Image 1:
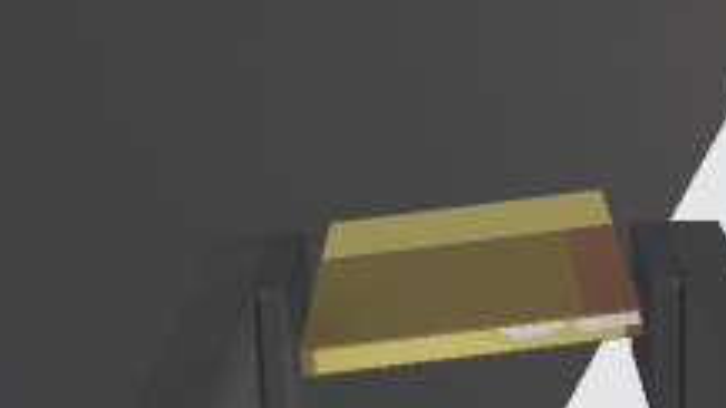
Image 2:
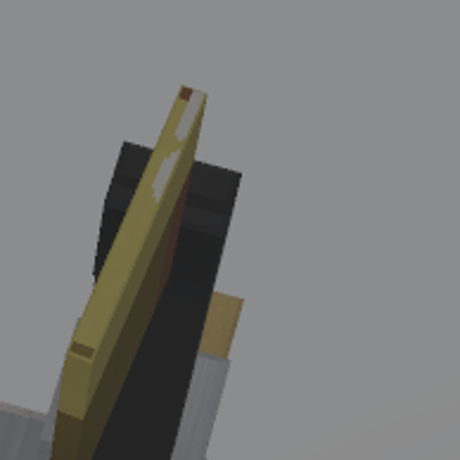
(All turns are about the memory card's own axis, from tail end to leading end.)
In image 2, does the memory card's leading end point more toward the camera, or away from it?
Toward
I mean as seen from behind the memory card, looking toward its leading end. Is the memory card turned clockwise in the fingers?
No
